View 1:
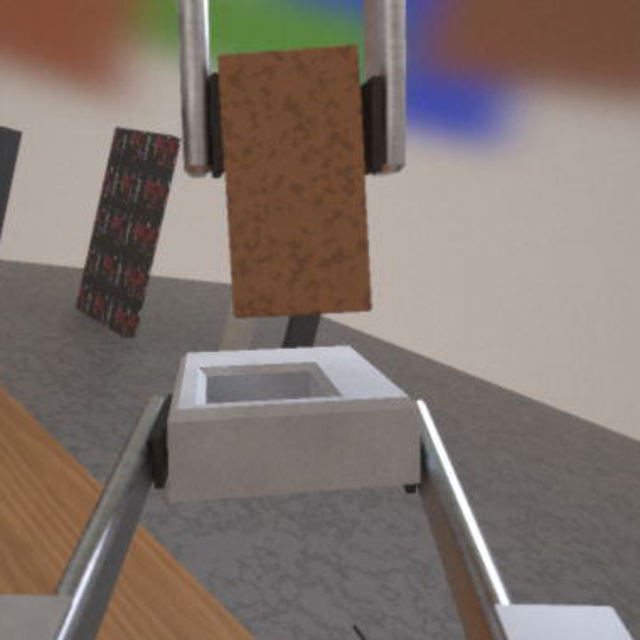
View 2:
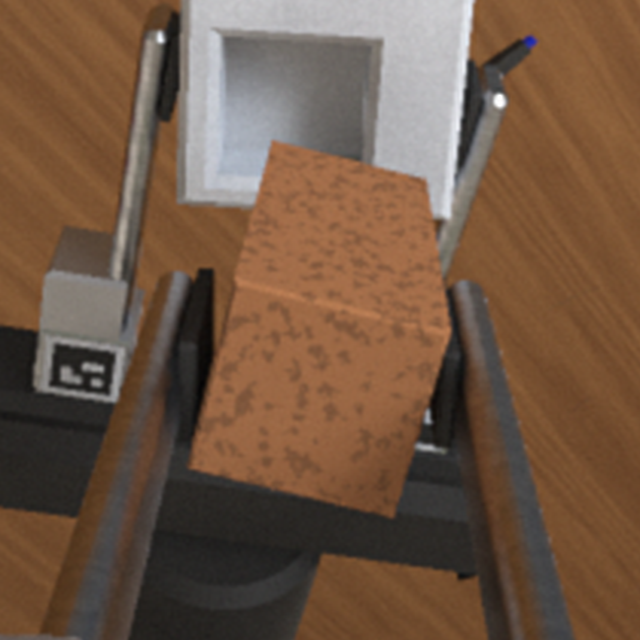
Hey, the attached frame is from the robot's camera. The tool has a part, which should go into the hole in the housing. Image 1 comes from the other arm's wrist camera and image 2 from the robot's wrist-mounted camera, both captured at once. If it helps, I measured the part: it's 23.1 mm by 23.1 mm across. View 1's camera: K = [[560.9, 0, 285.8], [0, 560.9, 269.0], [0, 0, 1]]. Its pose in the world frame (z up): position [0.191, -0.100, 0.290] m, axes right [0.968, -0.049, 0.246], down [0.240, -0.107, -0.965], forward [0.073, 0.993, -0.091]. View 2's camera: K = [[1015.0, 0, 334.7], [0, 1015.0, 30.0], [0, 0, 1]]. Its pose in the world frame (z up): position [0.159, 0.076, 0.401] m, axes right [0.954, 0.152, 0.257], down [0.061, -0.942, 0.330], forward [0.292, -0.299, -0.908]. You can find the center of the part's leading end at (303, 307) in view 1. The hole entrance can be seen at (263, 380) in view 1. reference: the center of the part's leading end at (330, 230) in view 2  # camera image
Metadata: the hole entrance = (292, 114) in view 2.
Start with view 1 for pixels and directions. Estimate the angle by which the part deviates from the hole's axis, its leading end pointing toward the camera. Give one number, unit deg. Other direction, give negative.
2
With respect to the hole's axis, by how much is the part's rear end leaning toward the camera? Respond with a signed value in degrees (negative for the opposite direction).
-2
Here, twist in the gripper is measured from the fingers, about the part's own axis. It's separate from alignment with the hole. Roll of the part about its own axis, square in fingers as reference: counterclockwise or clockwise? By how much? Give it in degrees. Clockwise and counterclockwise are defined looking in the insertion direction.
Clockwise, 12°
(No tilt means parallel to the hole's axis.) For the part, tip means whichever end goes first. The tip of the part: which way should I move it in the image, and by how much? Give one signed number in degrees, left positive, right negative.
3°
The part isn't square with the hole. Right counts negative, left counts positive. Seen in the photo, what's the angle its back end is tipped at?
3°
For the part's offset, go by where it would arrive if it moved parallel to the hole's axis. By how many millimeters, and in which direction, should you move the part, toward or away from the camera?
10 mm away from the camera
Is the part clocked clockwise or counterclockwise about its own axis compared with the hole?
Clockwise
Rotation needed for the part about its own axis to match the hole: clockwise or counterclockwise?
Counterclockwise
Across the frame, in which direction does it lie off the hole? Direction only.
right
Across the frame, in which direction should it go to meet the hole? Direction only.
left
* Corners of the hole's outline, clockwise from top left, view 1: (206, 368), (309, 363), (331, 394), (204, 401)
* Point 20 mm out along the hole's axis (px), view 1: (261, 284)
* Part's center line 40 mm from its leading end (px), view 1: (291, 91)
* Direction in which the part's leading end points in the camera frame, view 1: [0.06, 1.00, 0.03]
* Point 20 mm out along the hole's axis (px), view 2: (287, 165)
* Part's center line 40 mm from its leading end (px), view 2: (317, 383)
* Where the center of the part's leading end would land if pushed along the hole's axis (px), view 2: (329, 183)
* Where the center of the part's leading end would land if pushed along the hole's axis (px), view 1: (304, 394)
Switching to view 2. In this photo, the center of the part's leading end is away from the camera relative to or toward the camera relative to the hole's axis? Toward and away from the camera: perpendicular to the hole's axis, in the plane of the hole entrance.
Away
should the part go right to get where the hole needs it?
no
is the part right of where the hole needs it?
yes
